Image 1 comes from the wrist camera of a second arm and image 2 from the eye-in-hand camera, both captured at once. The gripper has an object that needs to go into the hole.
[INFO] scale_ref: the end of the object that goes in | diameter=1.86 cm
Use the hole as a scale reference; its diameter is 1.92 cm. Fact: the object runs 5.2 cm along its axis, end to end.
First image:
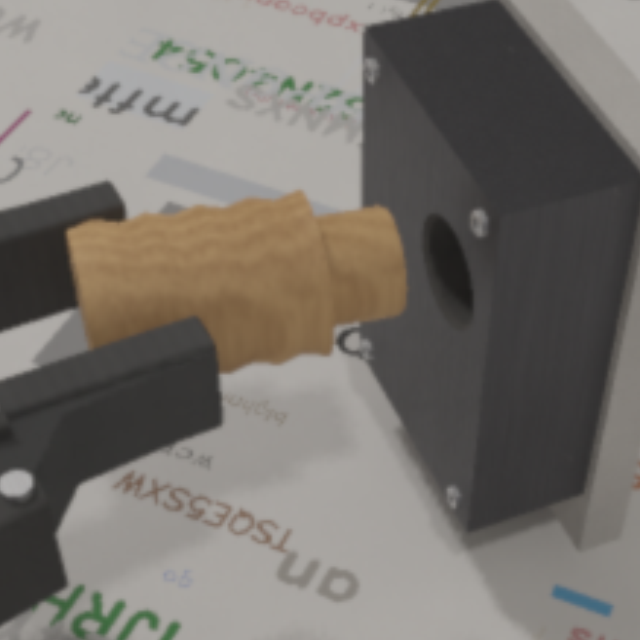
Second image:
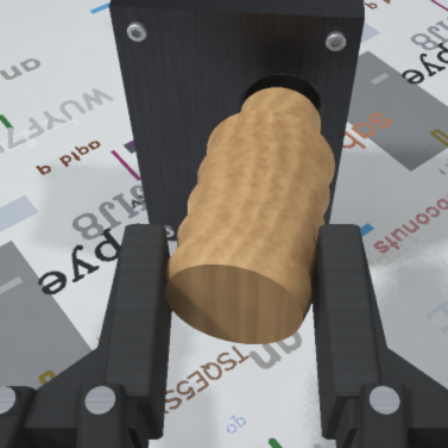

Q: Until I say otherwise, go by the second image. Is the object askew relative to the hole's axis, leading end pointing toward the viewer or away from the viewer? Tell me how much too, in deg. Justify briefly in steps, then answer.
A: Leading end at (280, 119)
50 mm back along its center line: (234, 300)
If it were straight, that would be at (268, 305)
The difference has a component of 0.9 px toward the viewer
At about 2.95 px/mm, that's 0.9 / 2.95 = 0.3 mm
Its rear end leans asin(0.3 / 50) = 0° that way
Answer: 0 degrees
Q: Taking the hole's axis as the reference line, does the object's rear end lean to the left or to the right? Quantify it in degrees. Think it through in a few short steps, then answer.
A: Leading end at (280, 119)
50 mm back along its center line: (234, 300)
If it were straight, that would be at (268, 305)
The difference has a component of 33.8 px to the left
At about 5.44 px/mm, that's 33.8 / 5.44 = 6.2 mm
Its rear end leans asin(6.2 / 50) = 7° that way, so its leading end points to the right
Answer: left, 7 degrees
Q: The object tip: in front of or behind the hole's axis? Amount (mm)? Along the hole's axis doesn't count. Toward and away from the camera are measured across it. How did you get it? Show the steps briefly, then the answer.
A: The second image: leading end at (280, 119), hole at (281, 109)
The first image: leading end at (391, 260), hole at (447, 272)
Let g be the gap along the axis, d the offset away from the second image's camera, and s the offset to the right in the second image
s ≈ 0.0 mm
In the second image it looks 2.2 mm out along the axis: 0.65 g + 0.76 d = 2.2
In the first image it looks 8.6 mm out along the axis: 0.94 g + 0.25 d - 0.24 s = 8.6
Solving: g = 10.8 mm, d = -6.4 mm
Answer: in front, 6.4 mm
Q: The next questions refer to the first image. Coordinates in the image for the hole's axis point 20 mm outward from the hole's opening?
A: (341, 301)
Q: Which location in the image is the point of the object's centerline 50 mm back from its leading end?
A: (92, 310)
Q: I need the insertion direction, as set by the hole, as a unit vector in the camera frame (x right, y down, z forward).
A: [0.90, -0.30, 0.32]
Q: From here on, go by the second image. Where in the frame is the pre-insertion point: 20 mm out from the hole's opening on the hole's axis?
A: (277, 168)
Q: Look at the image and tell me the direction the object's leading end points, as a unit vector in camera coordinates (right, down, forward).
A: [0.20, -0.81, 0.56]
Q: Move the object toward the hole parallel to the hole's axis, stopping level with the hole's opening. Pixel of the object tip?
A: (282, 88)
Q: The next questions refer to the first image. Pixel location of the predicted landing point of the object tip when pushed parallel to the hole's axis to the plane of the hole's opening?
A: (449, 245)
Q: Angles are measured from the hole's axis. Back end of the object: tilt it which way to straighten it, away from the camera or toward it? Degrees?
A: Toward the camera, 5°
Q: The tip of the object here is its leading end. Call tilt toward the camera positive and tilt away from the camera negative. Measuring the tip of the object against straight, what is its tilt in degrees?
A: +5°
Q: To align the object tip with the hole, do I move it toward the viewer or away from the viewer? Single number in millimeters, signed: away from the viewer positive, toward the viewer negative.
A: 4.4
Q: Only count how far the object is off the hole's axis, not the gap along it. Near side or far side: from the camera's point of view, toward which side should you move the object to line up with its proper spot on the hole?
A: Far side
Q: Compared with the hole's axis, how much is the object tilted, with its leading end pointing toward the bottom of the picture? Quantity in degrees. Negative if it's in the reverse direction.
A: 5
